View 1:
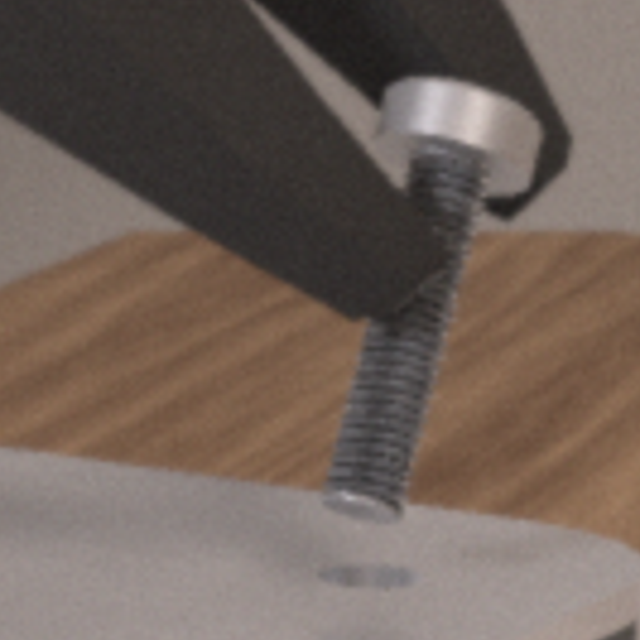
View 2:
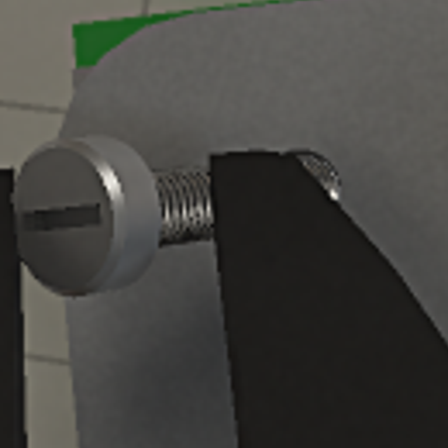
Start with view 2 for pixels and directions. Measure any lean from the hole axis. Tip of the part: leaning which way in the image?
Right
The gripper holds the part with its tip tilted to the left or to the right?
The tip is tilted to the right.
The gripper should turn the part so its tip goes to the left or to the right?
So the tip goes to the left.
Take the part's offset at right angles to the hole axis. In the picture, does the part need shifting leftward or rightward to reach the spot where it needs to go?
It needs shifting leftward.
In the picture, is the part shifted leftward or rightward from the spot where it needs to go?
It's shifted rightward.
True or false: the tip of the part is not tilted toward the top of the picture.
False
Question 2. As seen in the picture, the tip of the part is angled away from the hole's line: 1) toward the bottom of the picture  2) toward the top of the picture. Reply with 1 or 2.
2
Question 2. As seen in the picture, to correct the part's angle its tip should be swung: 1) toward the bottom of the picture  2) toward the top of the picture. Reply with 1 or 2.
1
